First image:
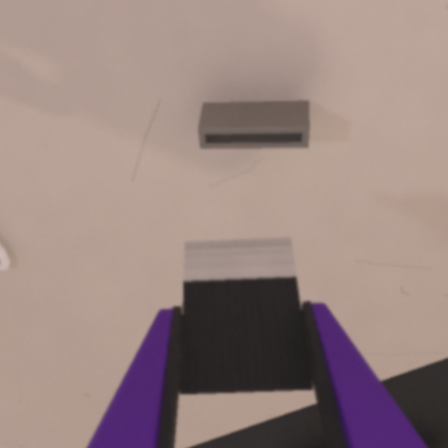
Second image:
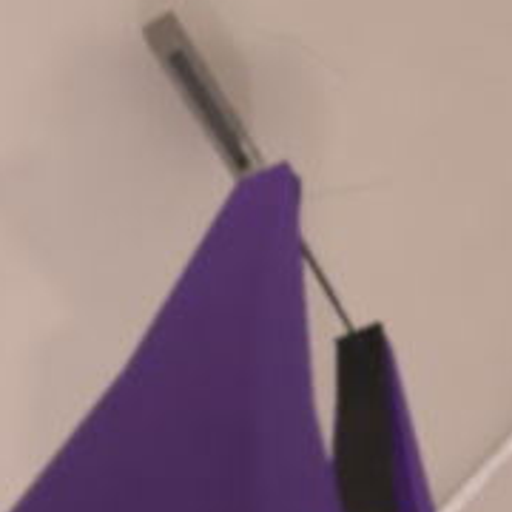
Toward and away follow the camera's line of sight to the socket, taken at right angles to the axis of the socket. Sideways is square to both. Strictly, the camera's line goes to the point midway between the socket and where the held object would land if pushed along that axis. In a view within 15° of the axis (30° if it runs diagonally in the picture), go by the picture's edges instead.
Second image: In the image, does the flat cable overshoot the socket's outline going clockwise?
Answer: Yes.

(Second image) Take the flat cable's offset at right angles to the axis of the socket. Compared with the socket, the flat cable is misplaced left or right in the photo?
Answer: Right

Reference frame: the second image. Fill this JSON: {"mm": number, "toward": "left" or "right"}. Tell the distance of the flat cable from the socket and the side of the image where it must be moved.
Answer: {"mm": 2, "toward": "left"}

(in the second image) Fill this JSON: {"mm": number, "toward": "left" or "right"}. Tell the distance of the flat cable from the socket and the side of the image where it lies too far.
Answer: {"mm": 2, "toward": "right"}

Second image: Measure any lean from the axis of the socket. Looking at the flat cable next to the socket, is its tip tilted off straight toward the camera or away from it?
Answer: Its tip is tilted off away from the camera.

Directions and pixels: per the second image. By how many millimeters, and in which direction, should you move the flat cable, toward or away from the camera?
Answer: 1 mm toward the camera
